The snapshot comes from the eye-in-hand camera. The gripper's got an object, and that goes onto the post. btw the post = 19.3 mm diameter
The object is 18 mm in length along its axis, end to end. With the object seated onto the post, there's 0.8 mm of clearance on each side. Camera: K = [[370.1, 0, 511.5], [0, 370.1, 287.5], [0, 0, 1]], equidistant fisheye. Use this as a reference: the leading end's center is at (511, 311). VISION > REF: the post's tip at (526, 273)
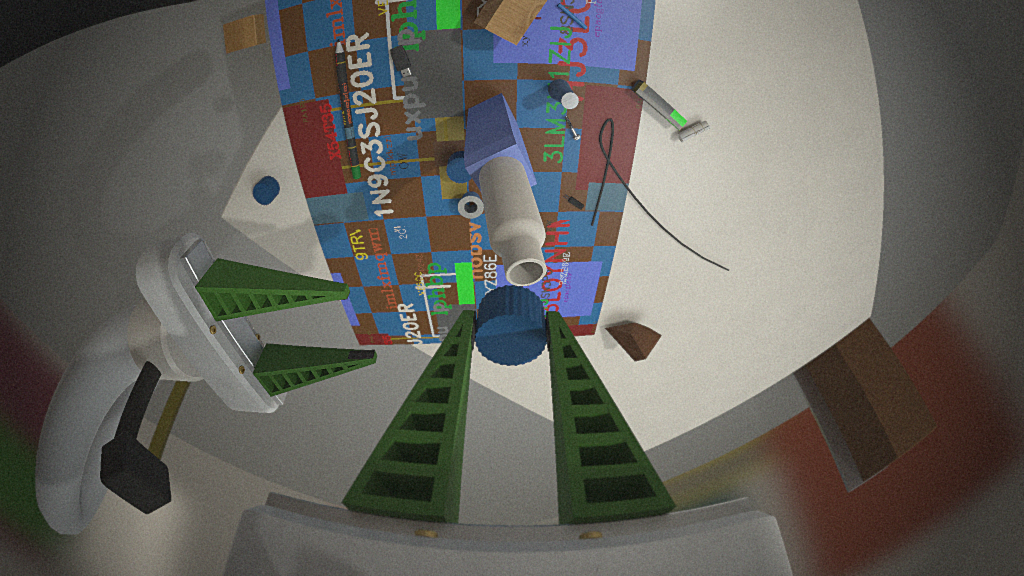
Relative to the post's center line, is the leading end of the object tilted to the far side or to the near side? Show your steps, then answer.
Leading end at (511, 311)
10 mm back along its center line: (511, 328)
If it were straight, that would be at (515, 332)
The difference has a component of 3.9 px to the near side
At about 1.32 px/mm, that's 3.9 / 1.32 = 3.0 mm
Its back end leans asin(3.0 / 10) = 17° that way, so its leading end points to the far side
Answer: far side
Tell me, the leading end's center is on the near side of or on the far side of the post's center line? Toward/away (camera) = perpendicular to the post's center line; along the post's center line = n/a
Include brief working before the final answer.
Leading end at (511, 311), post at (526, 273)
Gap along the axis ≈ 23.7 mm
Pushed straight on, it lands at (502, 267)
Its miss has a component of 10.5 px to the near side
Scale that way ≈ 1.41 px/mm
Offset = 10.5 / 1.41 = 7.4 mm
Answer: near side
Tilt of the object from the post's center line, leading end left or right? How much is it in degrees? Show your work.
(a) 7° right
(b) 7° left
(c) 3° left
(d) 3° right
Leading end at (511, 311)
10 mm back along its center line: (511, 328)
If it were straight, that would be at (515, 332)
The difference has a component of 3.0 px left
At about 2.58 px/mm, that's 3.0 / 2.58 = 1.2 mm
Its back end leans asin(1.2 / 10) = 7° that way, so its leading end points right
Answer: a
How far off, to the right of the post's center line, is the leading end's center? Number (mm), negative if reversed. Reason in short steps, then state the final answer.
Leading end at (511, 311), post at (526, 273)
Gap along the axis ≈ 23.7 mm
Pushed straight on, it lands at (502, 267)
Its miss has a component of 21.7 px left
Scale that way ≈ 2.21 px/mm
Offset = 21.7 / 2.21 = 9.8 mm
Answer: -9.8
